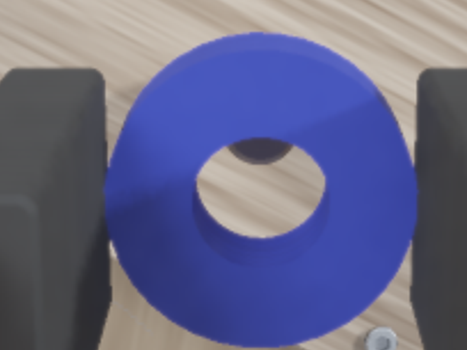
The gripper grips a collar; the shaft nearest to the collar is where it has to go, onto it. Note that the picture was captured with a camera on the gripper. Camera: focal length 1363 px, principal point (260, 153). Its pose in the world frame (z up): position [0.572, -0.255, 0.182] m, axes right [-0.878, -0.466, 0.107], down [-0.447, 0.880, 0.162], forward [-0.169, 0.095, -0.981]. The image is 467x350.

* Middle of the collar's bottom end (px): (260, 176)
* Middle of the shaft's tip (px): (261, 127)
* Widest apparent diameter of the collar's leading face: 293 px
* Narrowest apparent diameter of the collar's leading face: 279 px
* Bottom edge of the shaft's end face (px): (261, 159)
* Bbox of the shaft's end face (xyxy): [228, 94, 293, 159]
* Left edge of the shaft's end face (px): (227, 127)
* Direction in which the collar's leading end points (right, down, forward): [0.00, -0.27, 0.96]
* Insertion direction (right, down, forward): [-0.11, -0.16, 0.98]
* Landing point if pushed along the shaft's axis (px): (258, 172)
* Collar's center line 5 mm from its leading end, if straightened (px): (267, 186)
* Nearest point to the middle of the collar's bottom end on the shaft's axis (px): (263, 130)

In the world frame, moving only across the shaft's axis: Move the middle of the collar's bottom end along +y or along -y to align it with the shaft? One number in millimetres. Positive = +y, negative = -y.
-3.8

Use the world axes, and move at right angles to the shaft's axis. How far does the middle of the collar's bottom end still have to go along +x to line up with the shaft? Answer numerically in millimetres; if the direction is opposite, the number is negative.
+1.8

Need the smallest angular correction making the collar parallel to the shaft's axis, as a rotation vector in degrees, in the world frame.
[8, -2, 0]

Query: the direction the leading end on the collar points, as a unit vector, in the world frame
[-0.04, -0.15, -0.99]

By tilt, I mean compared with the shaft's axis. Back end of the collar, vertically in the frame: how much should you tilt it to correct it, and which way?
6°, up

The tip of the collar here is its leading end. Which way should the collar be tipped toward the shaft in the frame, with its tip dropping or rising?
dropping

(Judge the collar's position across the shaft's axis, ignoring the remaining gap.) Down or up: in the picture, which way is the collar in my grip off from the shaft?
down

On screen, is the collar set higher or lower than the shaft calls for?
lower

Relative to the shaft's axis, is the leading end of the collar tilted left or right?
Right

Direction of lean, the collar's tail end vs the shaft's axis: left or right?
Left
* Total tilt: 9°
